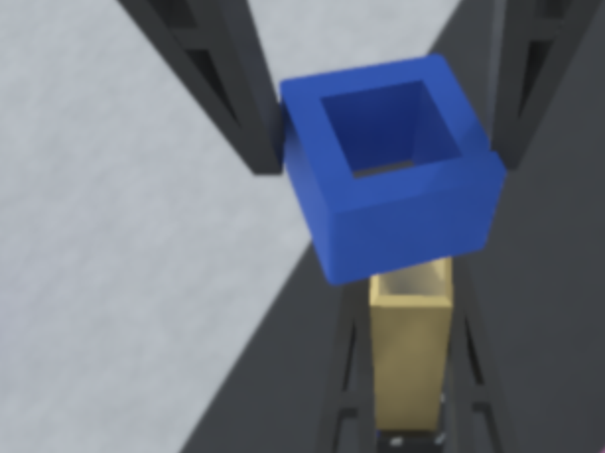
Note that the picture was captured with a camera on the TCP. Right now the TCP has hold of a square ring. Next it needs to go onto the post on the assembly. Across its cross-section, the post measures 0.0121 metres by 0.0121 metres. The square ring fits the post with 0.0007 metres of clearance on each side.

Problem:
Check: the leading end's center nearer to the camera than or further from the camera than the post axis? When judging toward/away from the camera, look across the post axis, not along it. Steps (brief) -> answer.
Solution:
Leading end at (382, 205), post at (411, 268)
Gap along the axis ≈ 12.6 mm
Pushed straight on, it lands at (383, 259)
Its miss has a component of 7.8 px further from the camera
Scale that way ≈ 5.45 px/mm
Offset = 7.8 / 5.45 = 1.4 mm
So: Further
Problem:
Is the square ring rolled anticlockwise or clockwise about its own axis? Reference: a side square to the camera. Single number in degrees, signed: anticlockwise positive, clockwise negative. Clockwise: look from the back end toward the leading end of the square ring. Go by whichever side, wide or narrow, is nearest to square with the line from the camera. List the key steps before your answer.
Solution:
Across its leading end, its midline runs from (305, 222) to (456, 189)
Square to the camera, that would run from (302, 196) to (461, 213)
So it's rolled about 24° anticlockwise
So: 24
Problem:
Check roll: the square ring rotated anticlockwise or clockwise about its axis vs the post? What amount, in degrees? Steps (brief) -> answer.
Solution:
Across its leading end, its midline runs from (305, 222) to (456, 189)
Matched to the post, that would run from (302, 199) to (461, 210)
So it's rolled about 20° anticlockwise
So: Anticlockwise, 20 degrees
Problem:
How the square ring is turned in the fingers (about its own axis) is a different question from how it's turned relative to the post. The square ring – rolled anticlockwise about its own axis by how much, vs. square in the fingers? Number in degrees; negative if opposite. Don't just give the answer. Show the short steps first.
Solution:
Across its leading end, its midline runs from (305, 222) to (456, 189)
Square in the fingers, that would run from (302, 199) to (461, 210)
So it's rolled about 20° anticlockwise
So: 20
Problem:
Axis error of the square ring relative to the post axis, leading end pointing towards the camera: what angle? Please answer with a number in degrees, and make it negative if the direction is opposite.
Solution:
0
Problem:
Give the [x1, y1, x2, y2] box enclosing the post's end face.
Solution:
[377, 241, 445, 296]
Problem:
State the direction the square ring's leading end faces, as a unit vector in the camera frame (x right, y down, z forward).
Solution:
[-0.12, 0.50, 0.86]
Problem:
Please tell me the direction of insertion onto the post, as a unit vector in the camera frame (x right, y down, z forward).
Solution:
[-0.04, 0.50, 0.87]
